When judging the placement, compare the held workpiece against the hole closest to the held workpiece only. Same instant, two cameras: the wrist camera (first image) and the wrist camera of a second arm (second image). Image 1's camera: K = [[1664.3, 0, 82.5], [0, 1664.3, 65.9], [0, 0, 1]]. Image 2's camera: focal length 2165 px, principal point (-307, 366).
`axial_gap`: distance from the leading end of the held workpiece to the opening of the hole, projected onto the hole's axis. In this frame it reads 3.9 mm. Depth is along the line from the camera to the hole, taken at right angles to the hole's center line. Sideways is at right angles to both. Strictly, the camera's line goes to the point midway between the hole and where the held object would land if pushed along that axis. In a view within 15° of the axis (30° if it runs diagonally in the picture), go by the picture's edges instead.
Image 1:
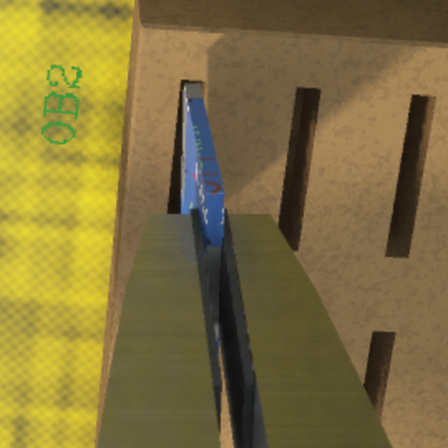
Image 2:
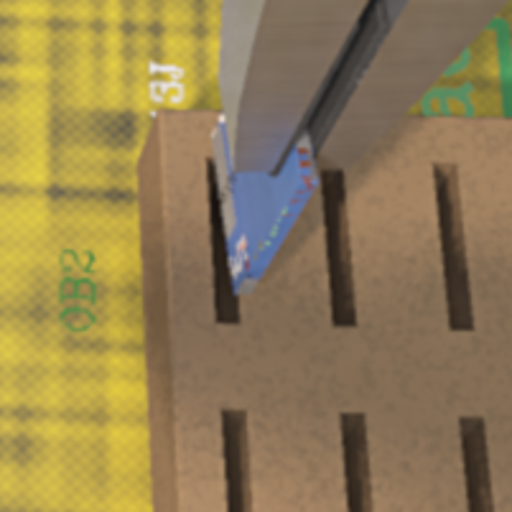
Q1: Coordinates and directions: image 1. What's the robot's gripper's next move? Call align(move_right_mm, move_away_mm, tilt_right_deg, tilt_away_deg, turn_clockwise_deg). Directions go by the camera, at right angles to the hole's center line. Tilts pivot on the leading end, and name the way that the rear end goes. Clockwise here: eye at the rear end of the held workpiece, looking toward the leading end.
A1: align(-0.7, 1.8, -2, 1, 4)
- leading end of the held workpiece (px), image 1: (189, 164)
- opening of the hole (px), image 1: (184, 164)
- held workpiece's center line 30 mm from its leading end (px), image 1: (210, 276)
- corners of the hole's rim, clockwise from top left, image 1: (180, 79), (205, 81), (187, 244), (163, 243)
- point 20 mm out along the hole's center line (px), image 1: (193, 236)
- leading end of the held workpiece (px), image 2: (230, 214)
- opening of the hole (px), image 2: (222, 239)
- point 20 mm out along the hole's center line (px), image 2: (257, 172)
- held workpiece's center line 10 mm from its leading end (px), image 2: (249, 179)
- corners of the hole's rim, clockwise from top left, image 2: (205, 156), (229, 156), (240, 324), (215, 323)
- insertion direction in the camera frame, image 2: [0.01, 0.37, 0.93]
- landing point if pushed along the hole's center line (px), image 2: (224, 226)
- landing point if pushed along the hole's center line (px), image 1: (187, 151)
